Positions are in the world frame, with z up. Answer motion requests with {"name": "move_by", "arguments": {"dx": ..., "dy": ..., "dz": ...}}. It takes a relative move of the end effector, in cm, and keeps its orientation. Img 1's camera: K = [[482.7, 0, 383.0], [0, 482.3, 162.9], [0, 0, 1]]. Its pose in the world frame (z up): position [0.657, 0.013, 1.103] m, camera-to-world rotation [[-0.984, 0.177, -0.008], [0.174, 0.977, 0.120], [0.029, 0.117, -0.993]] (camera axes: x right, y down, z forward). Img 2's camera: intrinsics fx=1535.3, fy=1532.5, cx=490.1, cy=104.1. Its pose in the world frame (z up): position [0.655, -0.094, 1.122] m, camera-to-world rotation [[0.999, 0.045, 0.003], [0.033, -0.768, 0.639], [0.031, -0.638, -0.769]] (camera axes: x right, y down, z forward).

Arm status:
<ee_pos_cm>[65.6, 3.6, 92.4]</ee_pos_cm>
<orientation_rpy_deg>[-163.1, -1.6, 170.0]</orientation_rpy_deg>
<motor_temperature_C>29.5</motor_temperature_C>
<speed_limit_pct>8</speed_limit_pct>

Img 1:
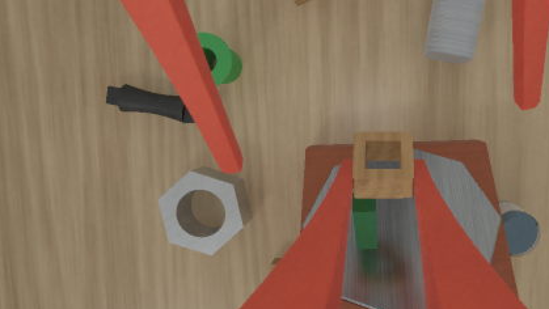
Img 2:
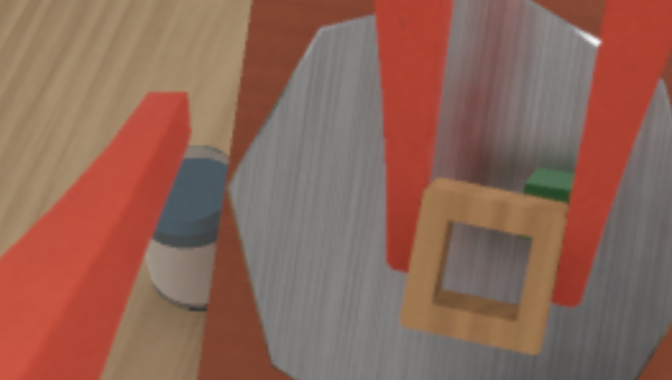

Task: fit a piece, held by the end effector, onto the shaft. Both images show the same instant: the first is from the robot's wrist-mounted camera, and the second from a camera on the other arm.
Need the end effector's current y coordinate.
3.6 cm
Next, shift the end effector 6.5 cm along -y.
{"name": "move_by", "arguments": {"dx": 0.0, "dy": -6.5, "dz": 0.0}}
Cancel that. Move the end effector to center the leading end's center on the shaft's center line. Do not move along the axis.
{"name": "move_by", "arguments": {"dx": 0.8, "dy": 0.4, "dz": 0.5}}
